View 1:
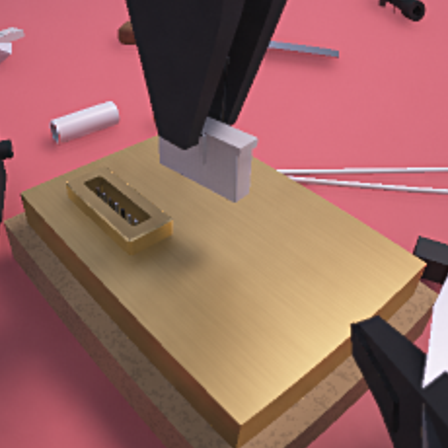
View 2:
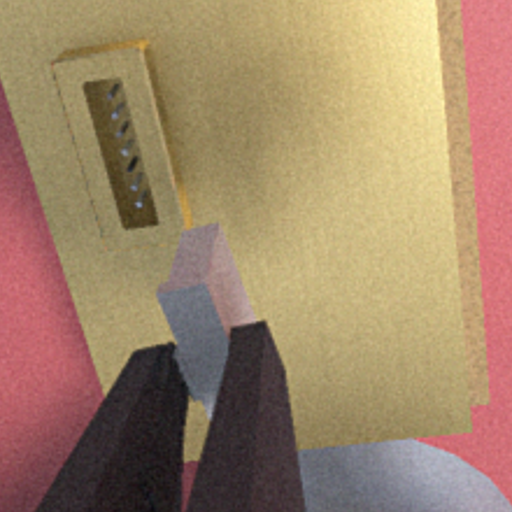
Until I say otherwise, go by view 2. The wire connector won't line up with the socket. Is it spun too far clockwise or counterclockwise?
It's spun 7° too far counterclockwise.
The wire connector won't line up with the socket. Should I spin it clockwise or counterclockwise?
Spin it 7° clockwise.
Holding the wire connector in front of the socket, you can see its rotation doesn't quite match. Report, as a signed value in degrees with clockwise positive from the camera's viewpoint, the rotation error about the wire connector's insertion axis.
-7 degrees
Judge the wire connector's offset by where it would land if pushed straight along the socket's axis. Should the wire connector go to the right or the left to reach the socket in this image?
The left
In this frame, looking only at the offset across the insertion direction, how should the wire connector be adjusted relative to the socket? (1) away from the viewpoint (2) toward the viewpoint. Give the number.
2
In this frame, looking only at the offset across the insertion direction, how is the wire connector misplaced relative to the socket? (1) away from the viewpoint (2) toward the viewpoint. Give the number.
1
